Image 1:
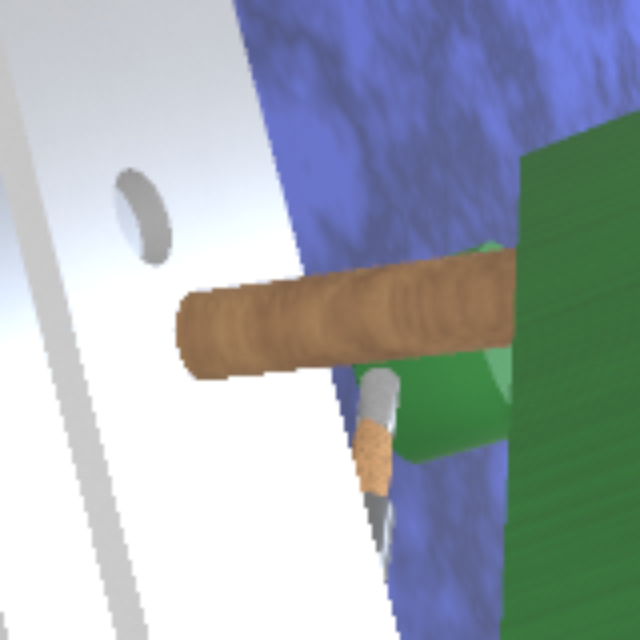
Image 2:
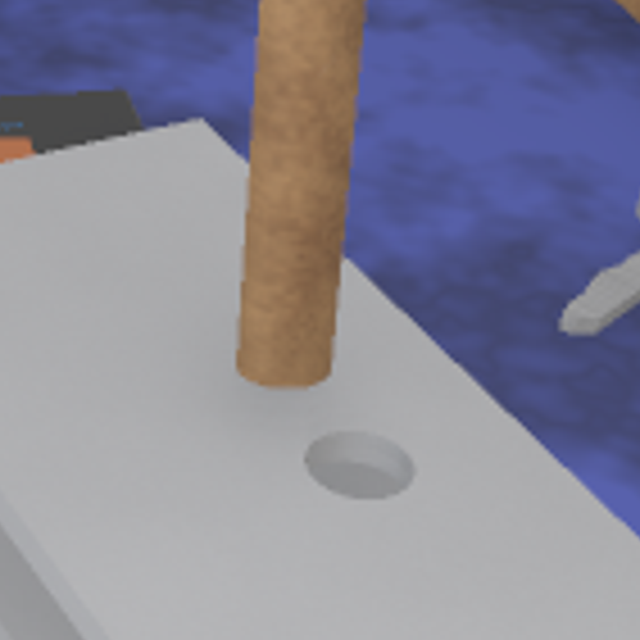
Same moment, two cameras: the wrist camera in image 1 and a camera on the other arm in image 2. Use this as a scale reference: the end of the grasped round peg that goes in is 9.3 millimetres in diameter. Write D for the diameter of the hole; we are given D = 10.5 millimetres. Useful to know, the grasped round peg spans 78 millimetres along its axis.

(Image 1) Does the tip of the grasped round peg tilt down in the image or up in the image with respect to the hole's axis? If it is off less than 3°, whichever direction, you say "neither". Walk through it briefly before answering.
Tip at (198, 336)
30 mm back along its center line: (466, 302)
If it were straight, that would be at (459, 253)
The difference has a component of 48.5 px down in the image
At about 10.39 px/mm, that's 48.5 / 10.39 = 4.7 mm
Its rear end leans asin(4.7 / 30) = 9° that way, so its tip points up in the image
Final answer: up

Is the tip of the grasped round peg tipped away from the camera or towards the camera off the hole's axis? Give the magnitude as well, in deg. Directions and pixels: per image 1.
away, 2°

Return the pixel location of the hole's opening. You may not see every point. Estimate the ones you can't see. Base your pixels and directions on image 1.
(143, 217)

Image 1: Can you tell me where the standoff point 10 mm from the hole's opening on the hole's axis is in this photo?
(224, 188)

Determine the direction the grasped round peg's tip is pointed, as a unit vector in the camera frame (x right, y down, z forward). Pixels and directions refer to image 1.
[-0.88, 0.12, 0.45]

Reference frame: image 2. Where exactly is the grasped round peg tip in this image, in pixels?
(283, 366)

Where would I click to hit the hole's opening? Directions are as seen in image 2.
(359, 464)

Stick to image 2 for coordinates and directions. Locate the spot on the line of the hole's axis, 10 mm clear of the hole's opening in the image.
(378, 379)

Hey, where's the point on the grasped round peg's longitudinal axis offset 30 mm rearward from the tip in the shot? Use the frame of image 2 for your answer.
(307, 70)

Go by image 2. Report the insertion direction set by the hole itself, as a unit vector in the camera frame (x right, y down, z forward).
[-0.02, 0.71, 0.70]

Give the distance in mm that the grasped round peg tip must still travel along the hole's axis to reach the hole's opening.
2.5 mm

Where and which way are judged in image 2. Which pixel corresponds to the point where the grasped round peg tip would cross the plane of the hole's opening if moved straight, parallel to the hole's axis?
(280, 387)

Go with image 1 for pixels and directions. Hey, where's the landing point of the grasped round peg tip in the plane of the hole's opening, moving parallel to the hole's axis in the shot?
(178, 343)

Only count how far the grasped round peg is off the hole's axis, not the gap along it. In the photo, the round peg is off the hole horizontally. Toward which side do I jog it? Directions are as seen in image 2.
The right side
